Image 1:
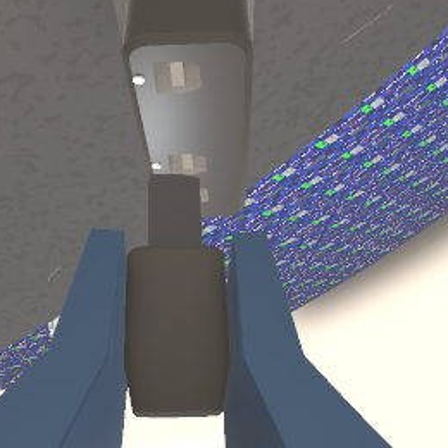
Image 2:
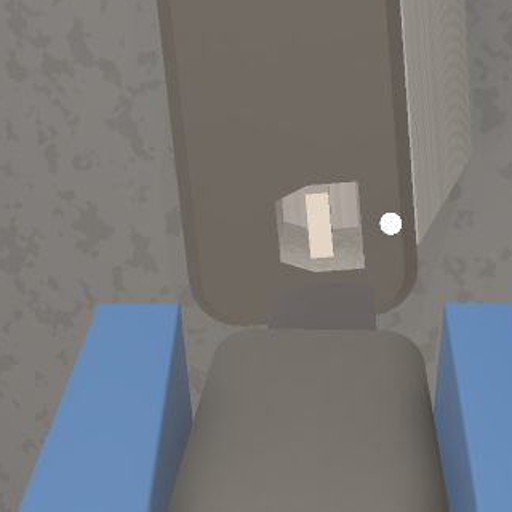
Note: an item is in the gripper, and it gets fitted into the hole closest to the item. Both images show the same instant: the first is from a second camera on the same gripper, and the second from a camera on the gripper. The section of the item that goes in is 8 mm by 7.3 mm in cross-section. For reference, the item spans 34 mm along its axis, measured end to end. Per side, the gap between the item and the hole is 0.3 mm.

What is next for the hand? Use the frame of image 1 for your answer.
Tilt the item's tail end 2° left, pivoting on its tip. Twist it 5° counterclockwise, as seen from its tail end. Shift the item 1 mm away from the camera. Then guide it straight in.
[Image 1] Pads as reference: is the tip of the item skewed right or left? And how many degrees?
left, 2°
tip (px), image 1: [174, 186]
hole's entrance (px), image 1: [177, 77]
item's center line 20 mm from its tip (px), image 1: [176, 315]
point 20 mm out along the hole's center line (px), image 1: [174, 179]
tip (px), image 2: [323, 333]
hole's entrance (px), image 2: [319, 228]
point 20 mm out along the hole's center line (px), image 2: [321, 316]
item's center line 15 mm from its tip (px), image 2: [316, 445]
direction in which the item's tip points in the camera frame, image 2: [0.04, -0.19, 0.98]
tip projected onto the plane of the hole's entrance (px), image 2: [320, 235]
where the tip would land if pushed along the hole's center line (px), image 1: [177, 75]
